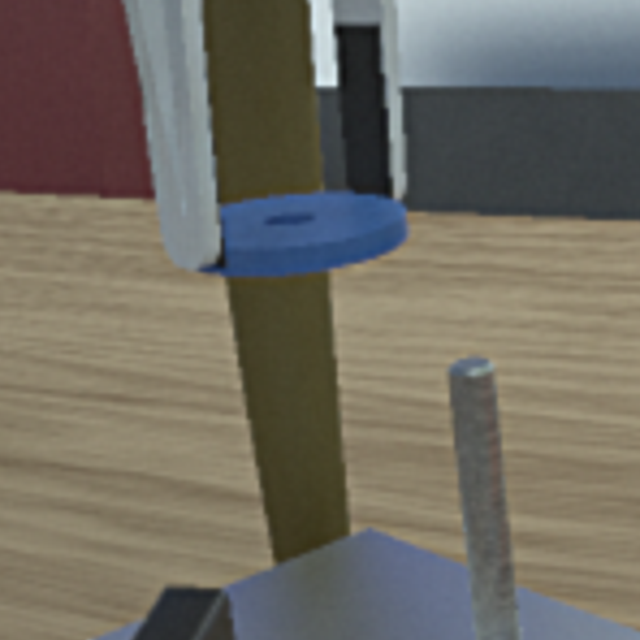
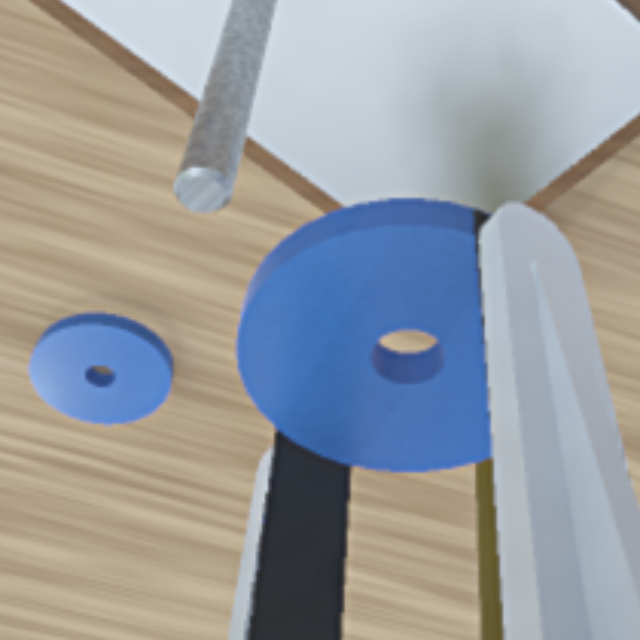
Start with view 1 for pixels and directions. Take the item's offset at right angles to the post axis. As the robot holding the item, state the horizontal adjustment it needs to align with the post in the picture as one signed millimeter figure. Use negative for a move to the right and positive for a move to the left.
-25.5 mm

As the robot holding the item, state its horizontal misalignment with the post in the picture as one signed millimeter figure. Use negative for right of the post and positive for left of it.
+25.5 mm
